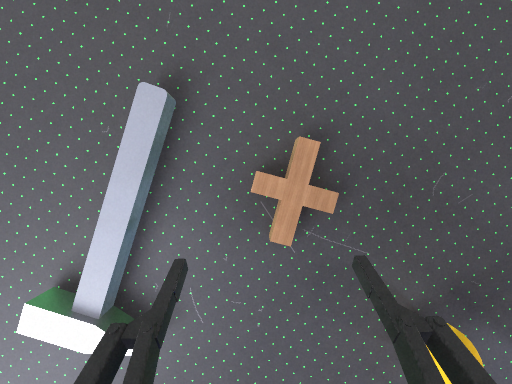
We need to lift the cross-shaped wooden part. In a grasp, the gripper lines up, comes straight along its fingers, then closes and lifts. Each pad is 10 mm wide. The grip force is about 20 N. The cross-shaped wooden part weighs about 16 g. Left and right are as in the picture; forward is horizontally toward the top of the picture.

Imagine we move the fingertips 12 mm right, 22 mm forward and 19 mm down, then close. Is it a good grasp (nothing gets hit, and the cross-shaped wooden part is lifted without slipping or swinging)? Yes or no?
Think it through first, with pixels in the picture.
Open fingertips: [210, 224] and [358, 221]
Their height above the table: 10 mm
Way in: clear.
The fingers overlap it by 7 mm from their tips.
Width at the pads: 18 mm
Once gripped, the pads press on it head-on.
Weight: about 16 g
Center of mass: [293, 191]
The pads can hold that.
Answer: Yes

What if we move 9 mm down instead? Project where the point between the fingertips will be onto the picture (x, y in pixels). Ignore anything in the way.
[269, 257]

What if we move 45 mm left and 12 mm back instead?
[201, 279]
